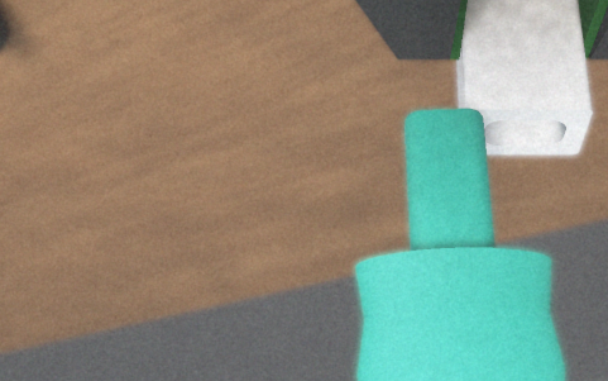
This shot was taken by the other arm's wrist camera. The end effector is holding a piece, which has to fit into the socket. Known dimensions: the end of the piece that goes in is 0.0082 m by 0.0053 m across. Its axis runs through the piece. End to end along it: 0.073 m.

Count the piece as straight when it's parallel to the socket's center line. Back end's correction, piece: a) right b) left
b

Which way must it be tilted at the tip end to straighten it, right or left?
right

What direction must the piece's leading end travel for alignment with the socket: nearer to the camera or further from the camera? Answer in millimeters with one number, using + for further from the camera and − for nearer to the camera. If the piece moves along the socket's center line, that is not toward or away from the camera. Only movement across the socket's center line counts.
5

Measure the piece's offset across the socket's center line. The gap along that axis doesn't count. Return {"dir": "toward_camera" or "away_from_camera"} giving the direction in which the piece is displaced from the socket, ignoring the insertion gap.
{"dir": "toward_camera"}

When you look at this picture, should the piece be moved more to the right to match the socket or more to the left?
right

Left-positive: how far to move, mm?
-8 mm

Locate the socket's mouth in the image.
[524, 133]

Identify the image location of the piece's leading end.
[443, 120]

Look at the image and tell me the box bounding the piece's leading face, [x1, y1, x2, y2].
[405, 108, 480, 132]

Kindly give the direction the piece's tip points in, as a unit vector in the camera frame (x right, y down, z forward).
[-0.03, -0.82, 0.57]

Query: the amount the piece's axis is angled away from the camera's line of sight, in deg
62

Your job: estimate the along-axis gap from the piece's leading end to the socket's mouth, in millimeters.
1

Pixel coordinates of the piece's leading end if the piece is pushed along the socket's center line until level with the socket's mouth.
[443, 114]

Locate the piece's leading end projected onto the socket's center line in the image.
[524, 138]

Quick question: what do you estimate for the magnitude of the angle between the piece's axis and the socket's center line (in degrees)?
2

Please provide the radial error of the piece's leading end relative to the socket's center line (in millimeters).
10
